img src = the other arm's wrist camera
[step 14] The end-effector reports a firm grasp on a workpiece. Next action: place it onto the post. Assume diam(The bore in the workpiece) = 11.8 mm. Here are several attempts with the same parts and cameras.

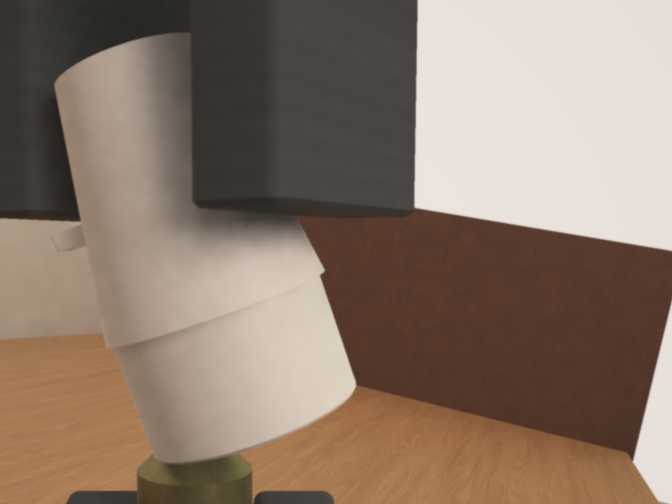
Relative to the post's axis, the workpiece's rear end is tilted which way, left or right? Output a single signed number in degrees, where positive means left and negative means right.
19
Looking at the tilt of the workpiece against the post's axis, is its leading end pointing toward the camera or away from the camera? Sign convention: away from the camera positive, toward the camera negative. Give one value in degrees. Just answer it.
1
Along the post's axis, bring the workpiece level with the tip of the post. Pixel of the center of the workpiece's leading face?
(255, 453)
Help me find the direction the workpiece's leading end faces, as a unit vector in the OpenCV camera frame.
[0.33, 0.94, 0.11]

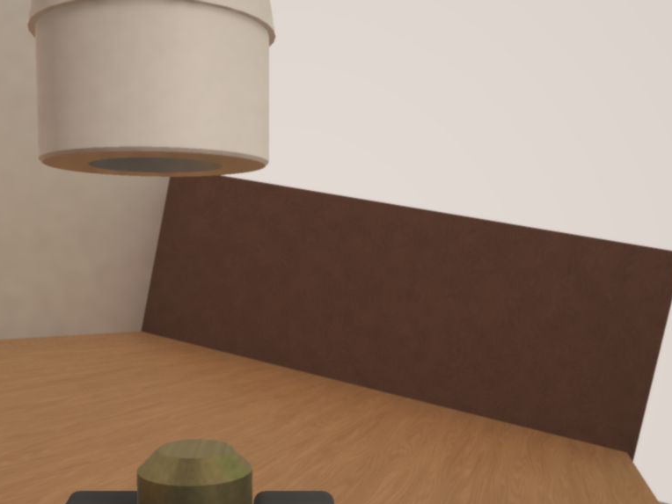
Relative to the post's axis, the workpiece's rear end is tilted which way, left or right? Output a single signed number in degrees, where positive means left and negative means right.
0
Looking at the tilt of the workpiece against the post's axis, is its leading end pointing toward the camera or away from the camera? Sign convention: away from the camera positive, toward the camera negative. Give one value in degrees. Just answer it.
0
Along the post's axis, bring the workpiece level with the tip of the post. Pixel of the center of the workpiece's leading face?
(159, 459)
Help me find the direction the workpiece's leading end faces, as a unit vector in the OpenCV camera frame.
[0.00, 1.00, 0.08]

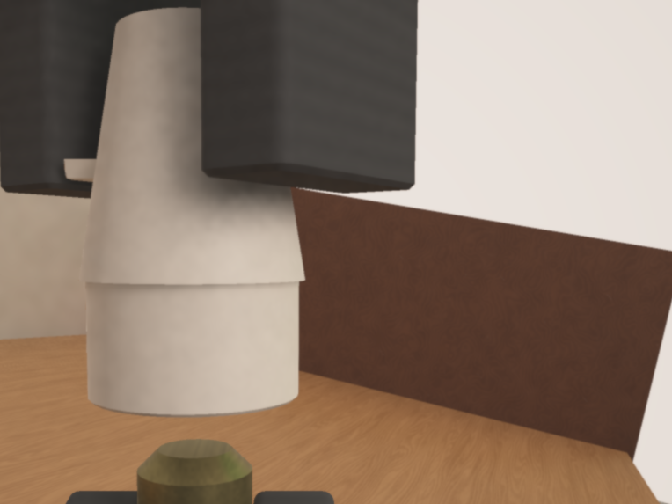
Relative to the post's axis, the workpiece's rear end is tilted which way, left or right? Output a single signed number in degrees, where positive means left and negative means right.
0
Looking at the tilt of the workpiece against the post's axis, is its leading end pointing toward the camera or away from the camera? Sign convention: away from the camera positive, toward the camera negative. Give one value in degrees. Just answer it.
0
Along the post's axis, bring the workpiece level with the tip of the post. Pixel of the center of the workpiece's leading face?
(194, 448)
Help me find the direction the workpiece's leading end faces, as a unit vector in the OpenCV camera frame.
[0.00, 1.00, 0.08]

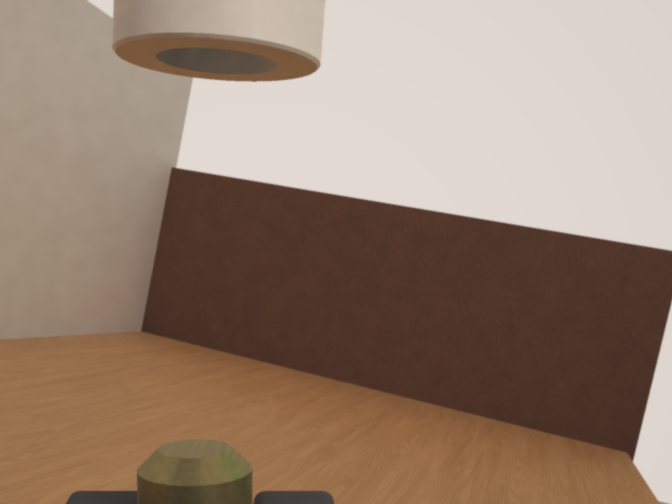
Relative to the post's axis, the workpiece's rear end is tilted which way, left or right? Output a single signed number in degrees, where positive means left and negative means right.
-3
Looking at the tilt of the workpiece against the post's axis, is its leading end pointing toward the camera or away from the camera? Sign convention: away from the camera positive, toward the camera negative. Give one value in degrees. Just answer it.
3
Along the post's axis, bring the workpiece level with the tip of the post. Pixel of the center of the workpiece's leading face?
(219, 440)
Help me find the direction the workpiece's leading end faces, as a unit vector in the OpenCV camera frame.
[-0.06, 0.99, 0.13]

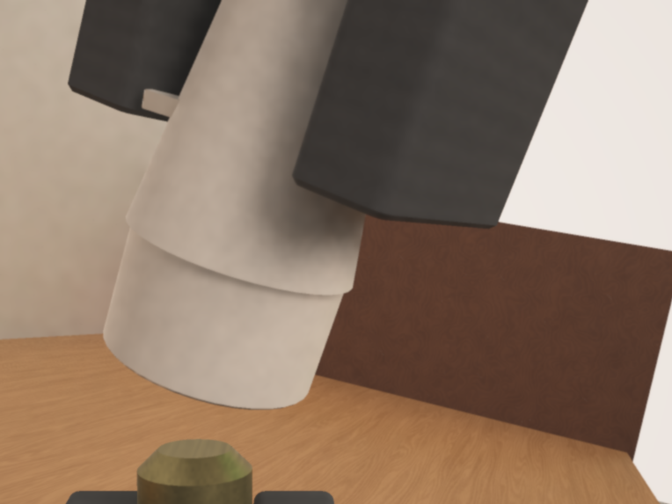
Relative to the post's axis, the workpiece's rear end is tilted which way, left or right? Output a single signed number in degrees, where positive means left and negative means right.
-16
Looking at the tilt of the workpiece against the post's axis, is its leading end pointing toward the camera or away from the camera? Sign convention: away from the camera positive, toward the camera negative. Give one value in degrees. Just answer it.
14
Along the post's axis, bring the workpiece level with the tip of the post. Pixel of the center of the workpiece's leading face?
(208, 450)
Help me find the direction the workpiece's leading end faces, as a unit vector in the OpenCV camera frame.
[-0.30, 0.91, 0.29]

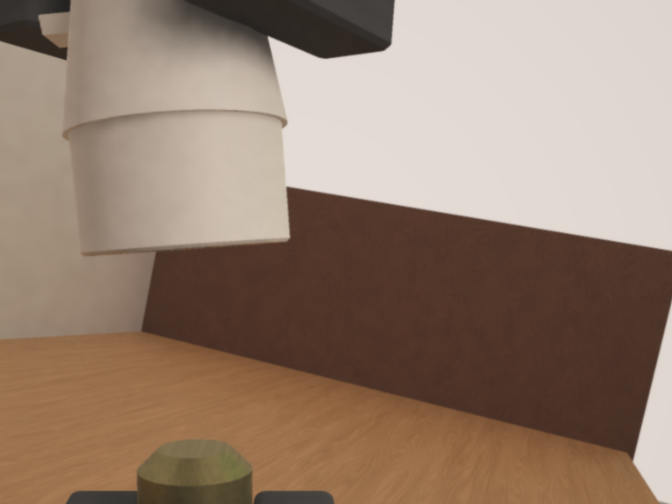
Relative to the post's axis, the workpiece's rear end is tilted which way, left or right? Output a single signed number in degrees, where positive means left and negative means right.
4
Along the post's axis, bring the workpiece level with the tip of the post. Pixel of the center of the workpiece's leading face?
(188, 444)
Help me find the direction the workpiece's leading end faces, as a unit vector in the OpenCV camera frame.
[0.07, 0.99, 0.09]

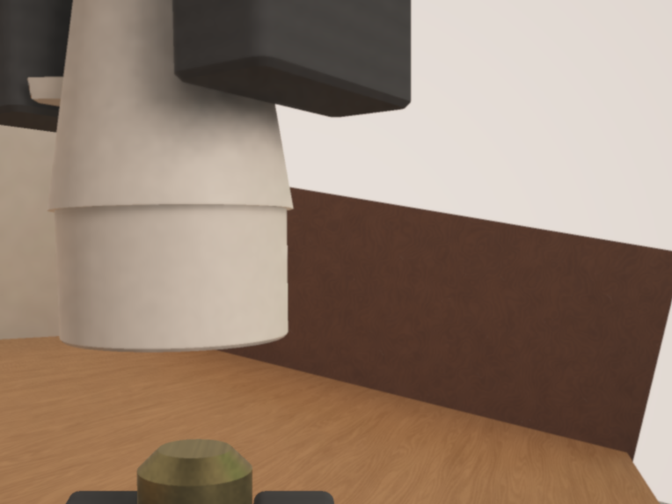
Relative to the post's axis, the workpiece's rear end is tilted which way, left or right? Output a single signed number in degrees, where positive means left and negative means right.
1
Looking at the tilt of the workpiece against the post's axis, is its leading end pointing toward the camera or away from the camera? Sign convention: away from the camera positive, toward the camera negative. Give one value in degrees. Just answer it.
1
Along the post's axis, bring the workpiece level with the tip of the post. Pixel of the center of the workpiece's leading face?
(177, 461)
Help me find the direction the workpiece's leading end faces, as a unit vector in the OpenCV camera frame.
[0.01, 1.00, 0.10]

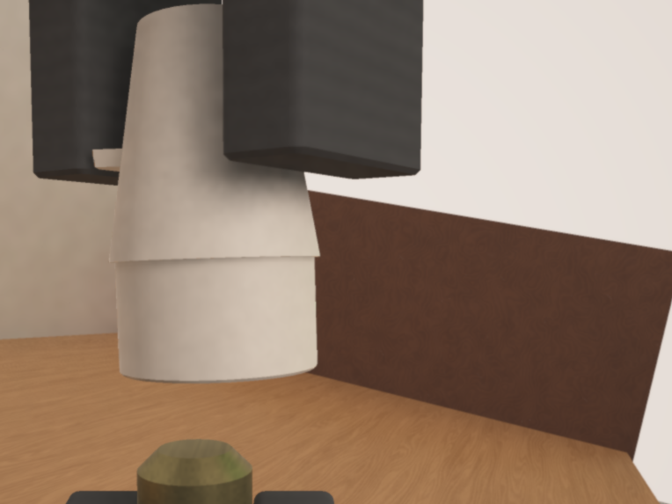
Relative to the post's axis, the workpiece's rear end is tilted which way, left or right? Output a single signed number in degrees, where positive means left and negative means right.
2
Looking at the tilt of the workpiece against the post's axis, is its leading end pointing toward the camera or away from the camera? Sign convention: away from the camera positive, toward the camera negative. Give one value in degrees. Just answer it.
-1
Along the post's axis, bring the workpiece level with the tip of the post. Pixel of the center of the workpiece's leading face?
(219, 436)
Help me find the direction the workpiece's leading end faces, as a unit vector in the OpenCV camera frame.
[0.03, 1.00, 0.06]
